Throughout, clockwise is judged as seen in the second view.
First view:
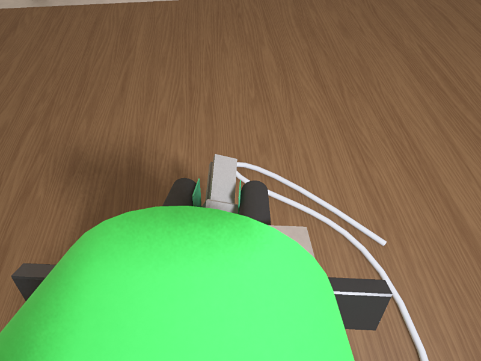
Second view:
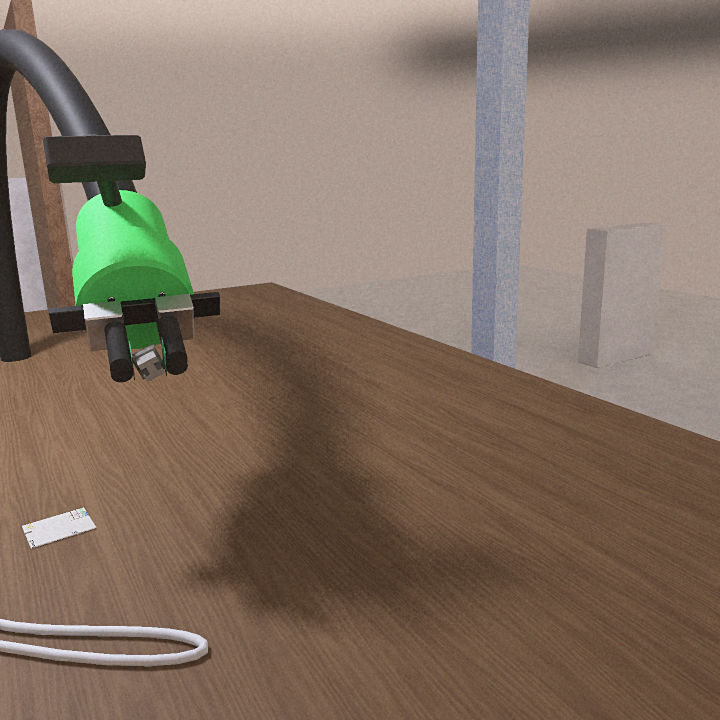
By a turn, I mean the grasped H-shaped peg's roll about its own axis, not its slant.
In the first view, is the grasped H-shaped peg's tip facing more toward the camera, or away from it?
Away
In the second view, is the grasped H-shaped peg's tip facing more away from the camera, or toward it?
Toward
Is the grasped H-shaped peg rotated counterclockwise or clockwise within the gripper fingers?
Counterclockwise
